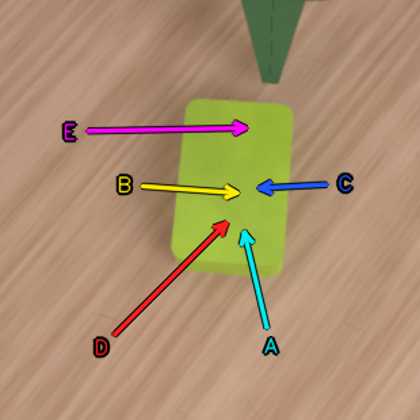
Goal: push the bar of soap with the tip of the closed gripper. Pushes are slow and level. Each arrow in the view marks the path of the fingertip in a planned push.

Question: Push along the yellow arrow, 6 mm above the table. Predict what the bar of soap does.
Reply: It slides along with almost no turn.
